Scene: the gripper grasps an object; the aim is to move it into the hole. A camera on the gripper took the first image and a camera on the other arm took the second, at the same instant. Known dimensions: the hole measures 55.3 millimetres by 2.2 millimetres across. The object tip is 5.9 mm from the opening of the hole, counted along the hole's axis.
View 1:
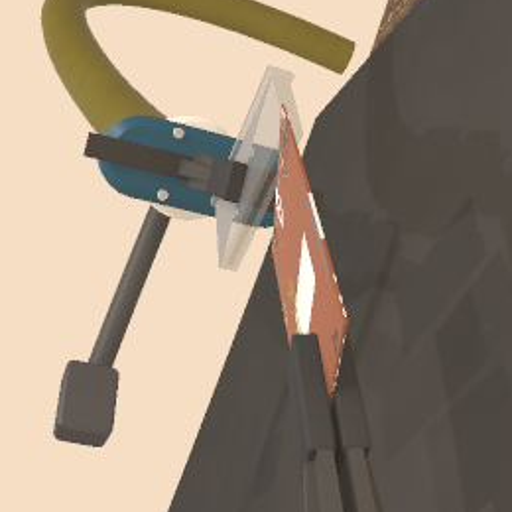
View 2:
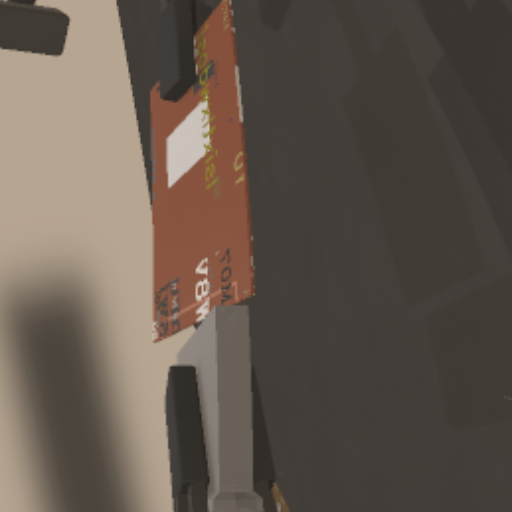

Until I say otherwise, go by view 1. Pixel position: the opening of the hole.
(258,205)

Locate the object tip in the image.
(277,182)

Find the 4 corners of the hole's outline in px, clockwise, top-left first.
(287,136), (294,138), (232,265), (226,264)

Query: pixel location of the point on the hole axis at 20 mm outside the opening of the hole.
(263,246)

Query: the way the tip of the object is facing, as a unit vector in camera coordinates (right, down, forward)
[-0.06, -0.69, 0.72]

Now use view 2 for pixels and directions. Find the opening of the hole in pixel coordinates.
(206,334)

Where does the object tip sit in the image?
(197,322)

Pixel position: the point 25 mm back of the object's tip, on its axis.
(195,231)

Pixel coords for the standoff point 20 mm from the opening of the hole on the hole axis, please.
(203,252)

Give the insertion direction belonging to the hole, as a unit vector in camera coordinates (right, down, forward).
[0.00, 0.97, -0.22]

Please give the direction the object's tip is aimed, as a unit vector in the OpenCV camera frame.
[-0.02, 0.97, -0.26]

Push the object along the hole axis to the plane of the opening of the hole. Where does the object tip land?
(198,345)

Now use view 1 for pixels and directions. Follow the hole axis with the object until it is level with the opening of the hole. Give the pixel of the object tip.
(275,171)

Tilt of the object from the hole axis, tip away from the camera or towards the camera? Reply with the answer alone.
away

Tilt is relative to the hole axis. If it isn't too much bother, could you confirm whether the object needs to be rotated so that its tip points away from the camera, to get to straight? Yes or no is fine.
No

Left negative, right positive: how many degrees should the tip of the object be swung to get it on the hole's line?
2°

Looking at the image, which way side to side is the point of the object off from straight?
Left

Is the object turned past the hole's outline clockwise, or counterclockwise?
counterclockwise

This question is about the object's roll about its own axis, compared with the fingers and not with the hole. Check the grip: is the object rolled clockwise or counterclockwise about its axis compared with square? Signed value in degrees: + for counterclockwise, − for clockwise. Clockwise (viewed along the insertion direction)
0

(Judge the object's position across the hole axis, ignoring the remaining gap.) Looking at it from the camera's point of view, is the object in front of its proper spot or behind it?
front

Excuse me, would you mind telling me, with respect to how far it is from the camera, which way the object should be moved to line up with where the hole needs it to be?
Farther from the camera

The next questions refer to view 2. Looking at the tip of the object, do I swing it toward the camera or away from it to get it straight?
Away

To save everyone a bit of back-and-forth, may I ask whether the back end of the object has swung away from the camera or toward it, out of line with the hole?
Away
